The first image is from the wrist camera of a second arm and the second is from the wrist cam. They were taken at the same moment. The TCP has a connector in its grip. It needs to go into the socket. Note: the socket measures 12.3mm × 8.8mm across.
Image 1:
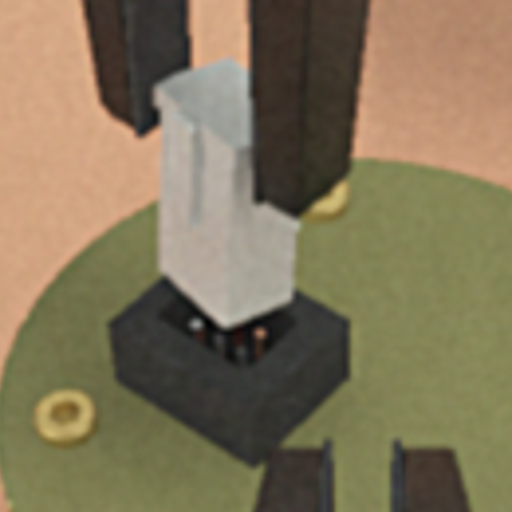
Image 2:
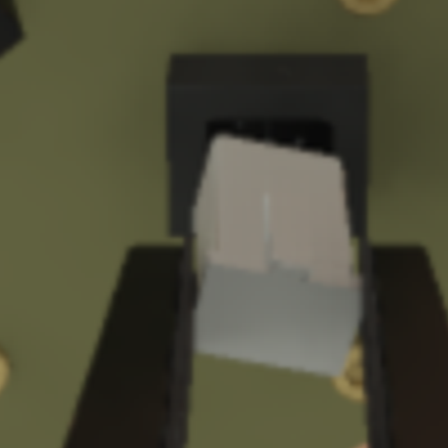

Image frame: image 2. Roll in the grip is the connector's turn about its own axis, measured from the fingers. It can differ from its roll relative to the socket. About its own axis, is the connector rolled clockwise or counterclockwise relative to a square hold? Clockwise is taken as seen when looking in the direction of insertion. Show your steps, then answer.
Across its tip, its midline runs from (204, 172) to (330, 196)
Square in the fingers, that would run from (202, 185) to (333, 182)
So it's rolled about 14° clockwise
Answer: Clockwise

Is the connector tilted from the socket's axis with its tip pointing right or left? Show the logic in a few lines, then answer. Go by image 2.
Tip at (267, 184)
20 mm back along its center line: (275, 311)
If it were straight, that would be at (266, 276)
The difference has a component of 9.2 px right
At about 12.03 px/mm, that's 9.2 / 12.03 = 0.8 mm
Its rear end leans asin(0.8 / 20) = 2° that way, so its tip points left
Answer: Left

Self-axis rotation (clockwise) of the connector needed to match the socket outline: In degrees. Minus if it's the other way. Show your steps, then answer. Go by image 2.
Across its tip, its midline runs from (204, 172) to (330, 196)
Matched to the socket, that would run from (202, 185) to (333, 183)
So it's rolled about 14° clockwise
Answer: -14

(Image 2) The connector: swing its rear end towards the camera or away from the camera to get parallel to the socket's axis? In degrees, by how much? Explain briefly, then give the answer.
If it were straight, the connector would be seen about 22° from end-on
It's seen about 32° from end-on
Its rear end leans 32 - 22 = 10° away from the camera, so its tip points towards the camera
Answer: 10° towards

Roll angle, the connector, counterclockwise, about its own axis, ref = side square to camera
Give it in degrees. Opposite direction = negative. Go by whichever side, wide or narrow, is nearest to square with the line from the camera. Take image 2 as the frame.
-17
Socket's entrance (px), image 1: (227, 318)
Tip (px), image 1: (224, 283)
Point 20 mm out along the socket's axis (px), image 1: (216, 173)
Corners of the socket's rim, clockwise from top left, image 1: (153, 316), (210, 266), (302, 320), (245, 372)
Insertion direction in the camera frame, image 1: [0.00, 0.68, 0.73]
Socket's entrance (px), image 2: (267, 163)
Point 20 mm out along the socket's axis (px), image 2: (266, 250)
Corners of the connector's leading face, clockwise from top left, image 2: (214, 133), (342, 157), (319, 233), (194, 210)
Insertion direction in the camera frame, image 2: [0.00, -0.34, 0.94]
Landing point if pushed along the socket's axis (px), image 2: (268, 163)
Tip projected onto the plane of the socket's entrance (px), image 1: (227, 318)
